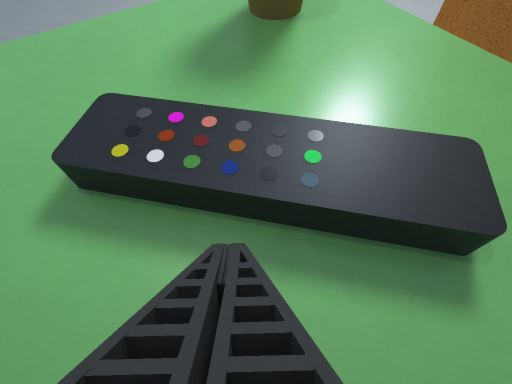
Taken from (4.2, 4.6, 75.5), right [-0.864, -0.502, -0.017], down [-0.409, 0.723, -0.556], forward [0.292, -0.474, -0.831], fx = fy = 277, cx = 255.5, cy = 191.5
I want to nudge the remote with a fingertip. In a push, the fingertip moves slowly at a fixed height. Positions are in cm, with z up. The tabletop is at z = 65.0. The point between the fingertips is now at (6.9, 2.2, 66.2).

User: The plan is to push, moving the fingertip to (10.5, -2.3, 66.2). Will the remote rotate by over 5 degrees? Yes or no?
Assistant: Yes
